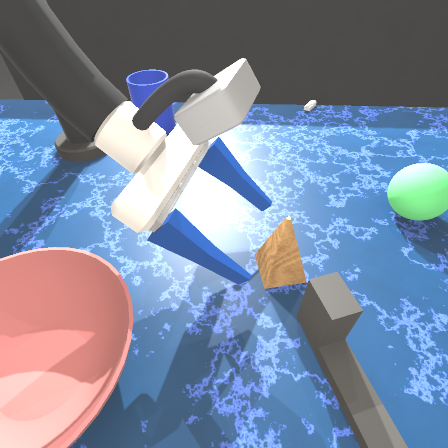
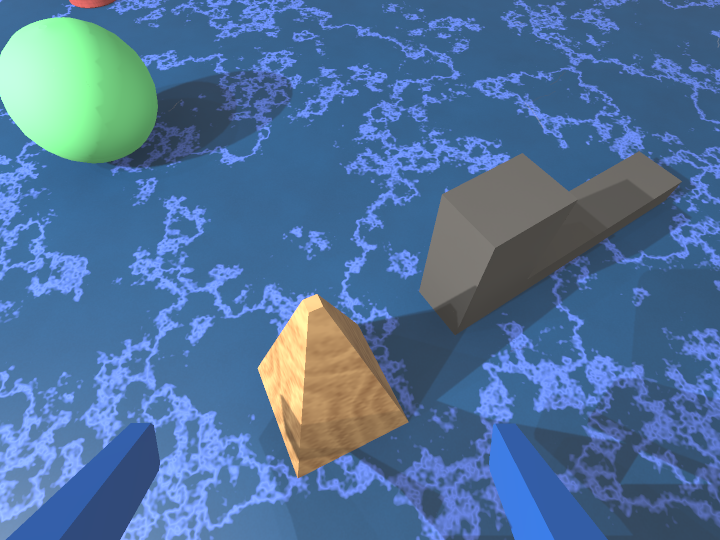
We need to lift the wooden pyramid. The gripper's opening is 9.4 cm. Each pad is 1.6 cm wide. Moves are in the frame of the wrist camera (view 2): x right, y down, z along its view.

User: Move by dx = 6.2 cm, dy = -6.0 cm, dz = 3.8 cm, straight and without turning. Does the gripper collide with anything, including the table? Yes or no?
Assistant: Yes

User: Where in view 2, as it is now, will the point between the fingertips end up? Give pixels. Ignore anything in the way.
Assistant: (499, 240)

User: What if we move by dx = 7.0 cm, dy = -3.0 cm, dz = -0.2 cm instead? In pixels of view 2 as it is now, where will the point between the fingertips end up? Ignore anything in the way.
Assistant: (577, 338)

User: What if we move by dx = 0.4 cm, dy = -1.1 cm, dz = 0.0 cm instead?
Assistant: (339, 403)

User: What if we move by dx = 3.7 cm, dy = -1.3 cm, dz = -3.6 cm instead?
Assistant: (494, 452)
